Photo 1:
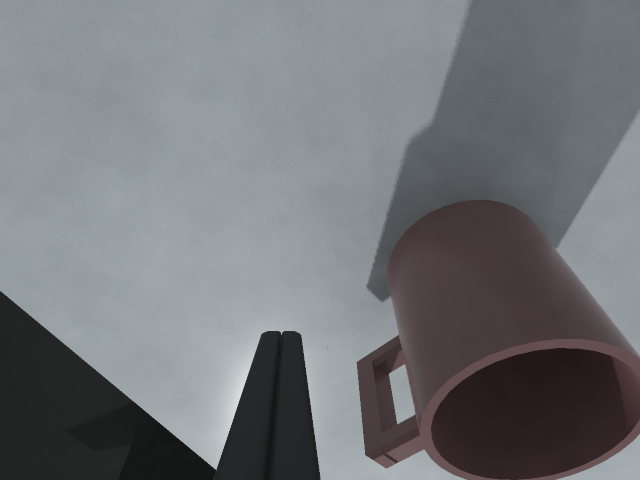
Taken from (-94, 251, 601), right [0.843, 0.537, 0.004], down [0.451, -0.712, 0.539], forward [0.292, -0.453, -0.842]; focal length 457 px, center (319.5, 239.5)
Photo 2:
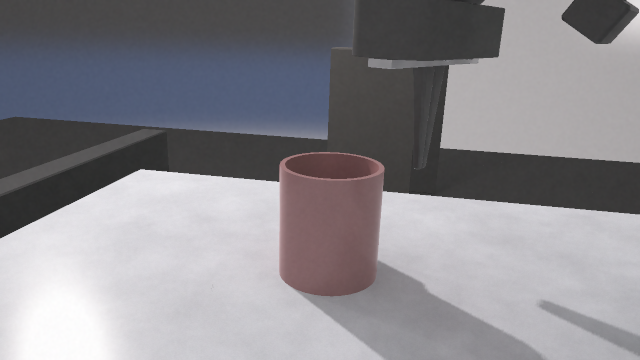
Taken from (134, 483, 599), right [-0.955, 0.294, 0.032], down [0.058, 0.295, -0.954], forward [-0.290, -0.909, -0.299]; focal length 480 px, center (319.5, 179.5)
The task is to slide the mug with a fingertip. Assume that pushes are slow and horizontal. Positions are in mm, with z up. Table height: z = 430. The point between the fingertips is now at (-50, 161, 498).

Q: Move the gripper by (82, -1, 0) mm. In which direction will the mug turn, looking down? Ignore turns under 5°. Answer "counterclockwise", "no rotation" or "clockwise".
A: counterclockwise
